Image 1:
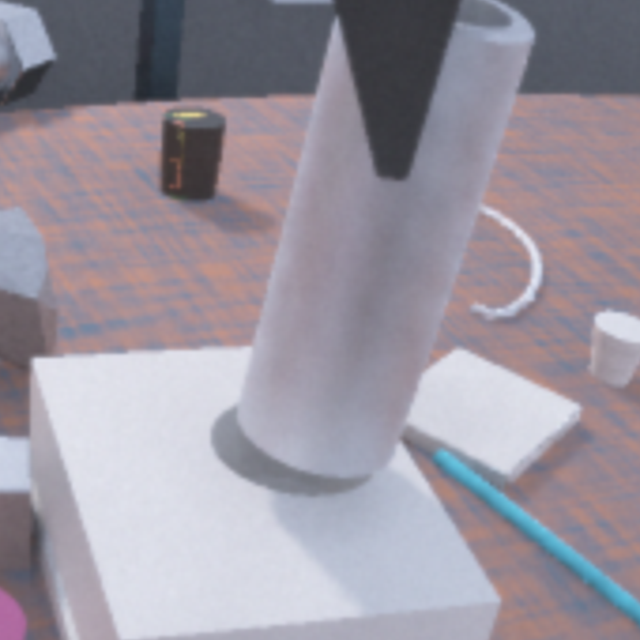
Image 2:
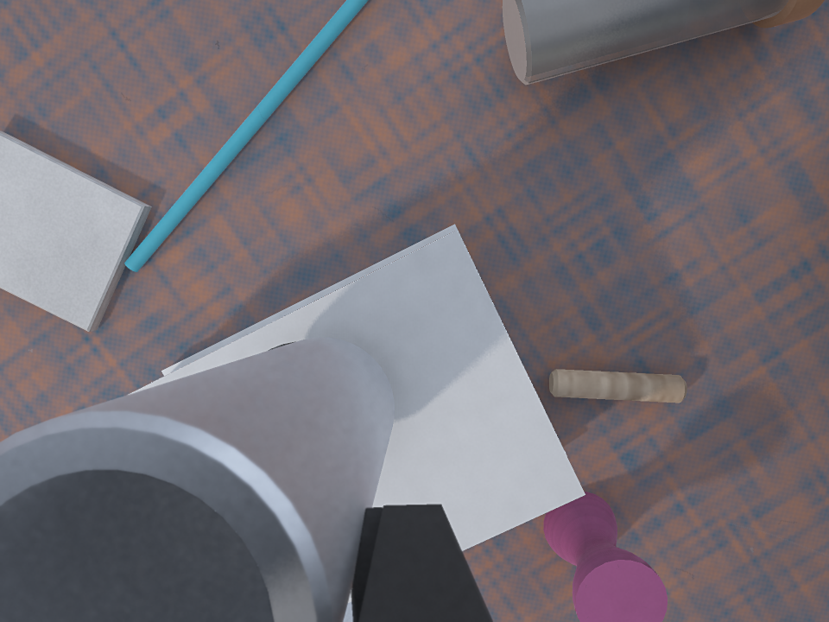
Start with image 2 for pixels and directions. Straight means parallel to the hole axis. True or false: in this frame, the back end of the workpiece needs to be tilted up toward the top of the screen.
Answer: False
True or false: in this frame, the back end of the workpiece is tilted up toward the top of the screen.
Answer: True
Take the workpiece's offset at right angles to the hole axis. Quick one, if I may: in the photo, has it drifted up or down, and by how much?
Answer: Up, 3.9 mm
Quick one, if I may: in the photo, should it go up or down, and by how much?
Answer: Down, 3.9 mm
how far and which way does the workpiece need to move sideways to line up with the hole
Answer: 6.2 mm left
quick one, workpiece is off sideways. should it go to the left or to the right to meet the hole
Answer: to the left
